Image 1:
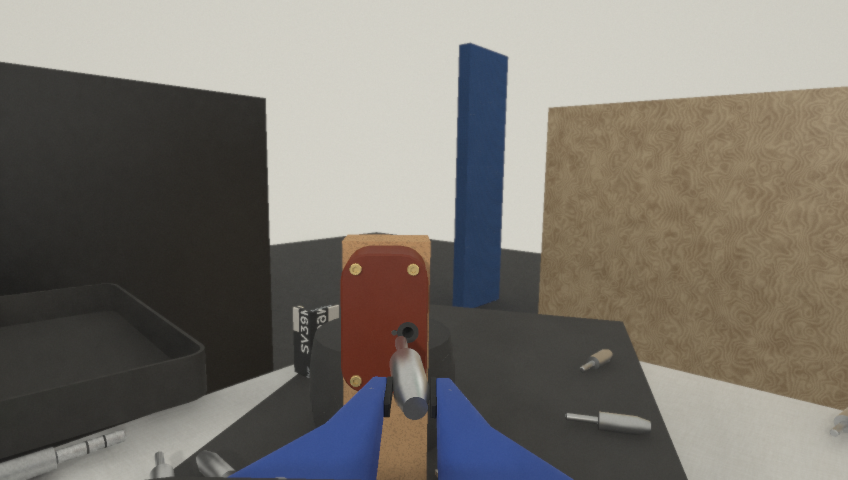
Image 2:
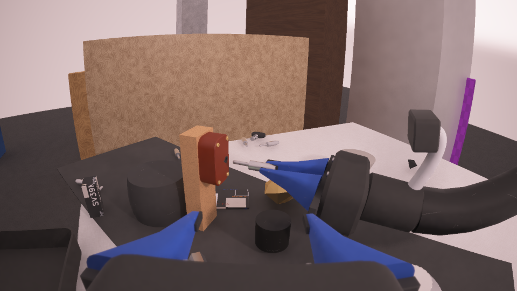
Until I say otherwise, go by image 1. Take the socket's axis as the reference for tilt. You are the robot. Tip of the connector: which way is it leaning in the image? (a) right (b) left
b
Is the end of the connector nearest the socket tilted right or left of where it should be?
left
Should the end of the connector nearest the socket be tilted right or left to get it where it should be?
right
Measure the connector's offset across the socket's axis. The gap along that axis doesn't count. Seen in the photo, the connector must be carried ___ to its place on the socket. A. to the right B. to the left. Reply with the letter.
A
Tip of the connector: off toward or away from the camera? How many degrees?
Toward, 3°
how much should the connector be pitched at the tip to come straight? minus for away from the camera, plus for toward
-3°
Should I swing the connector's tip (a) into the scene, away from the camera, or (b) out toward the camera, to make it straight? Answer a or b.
a
